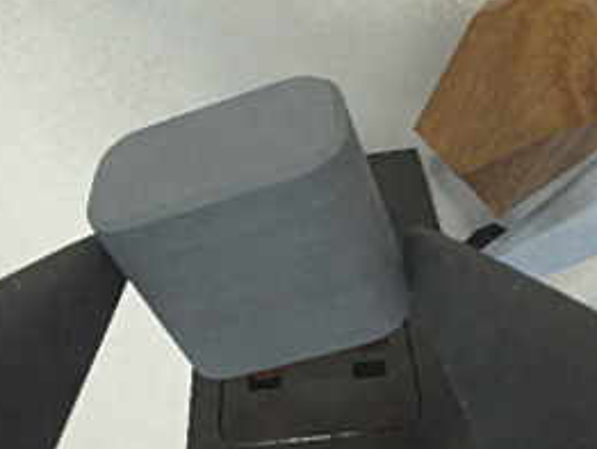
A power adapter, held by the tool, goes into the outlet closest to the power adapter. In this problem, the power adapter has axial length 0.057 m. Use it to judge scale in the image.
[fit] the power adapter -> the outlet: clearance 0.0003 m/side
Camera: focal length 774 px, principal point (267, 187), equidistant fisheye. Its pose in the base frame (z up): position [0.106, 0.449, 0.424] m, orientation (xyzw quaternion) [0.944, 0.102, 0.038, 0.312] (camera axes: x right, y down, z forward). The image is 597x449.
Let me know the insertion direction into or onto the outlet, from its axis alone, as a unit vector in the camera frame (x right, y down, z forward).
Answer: [0.16, 0.79, 0.59]
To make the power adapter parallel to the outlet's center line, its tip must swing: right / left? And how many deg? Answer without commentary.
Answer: left, 12°
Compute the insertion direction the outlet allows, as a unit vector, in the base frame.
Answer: [0.37, -0.93, 0.00]
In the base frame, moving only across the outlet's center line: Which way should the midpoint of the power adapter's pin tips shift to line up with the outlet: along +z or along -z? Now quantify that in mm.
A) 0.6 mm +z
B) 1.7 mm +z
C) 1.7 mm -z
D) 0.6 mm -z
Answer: C
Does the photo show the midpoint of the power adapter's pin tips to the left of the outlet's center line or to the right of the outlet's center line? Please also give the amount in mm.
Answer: right, 1.8 mm
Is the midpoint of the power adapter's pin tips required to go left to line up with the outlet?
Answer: yes
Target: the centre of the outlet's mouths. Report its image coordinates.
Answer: (316, 374)
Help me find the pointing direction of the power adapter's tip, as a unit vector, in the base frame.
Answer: [0.55, -0.84, -0.06]
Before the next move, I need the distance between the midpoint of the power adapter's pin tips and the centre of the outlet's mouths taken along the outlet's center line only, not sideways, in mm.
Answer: 7.2 mm
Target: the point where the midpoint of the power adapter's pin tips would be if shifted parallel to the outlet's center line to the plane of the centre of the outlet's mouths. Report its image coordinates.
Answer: (326, 379)
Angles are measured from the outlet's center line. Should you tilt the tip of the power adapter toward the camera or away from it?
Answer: toward
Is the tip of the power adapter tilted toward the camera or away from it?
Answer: away
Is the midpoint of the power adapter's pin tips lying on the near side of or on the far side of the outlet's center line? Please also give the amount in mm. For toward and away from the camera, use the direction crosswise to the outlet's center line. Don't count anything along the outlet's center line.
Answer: near side, 1.8 mm
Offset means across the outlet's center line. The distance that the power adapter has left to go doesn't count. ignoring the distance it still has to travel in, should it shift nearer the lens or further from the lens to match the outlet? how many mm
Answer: further from the lens, 1.8 mm
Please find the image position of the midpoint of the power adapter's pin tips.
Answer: (322, 357)
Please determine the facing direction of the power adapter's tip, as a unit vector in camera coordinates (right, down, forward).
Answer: [0.35, 0.71, 0.60]
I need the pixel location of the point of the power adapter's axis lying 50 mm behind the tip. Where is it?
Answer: (225, 178)
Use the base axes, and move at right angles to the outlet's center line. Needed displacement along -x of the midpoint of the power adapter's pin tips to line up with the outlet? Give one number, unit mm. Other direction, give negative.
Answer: 1.8
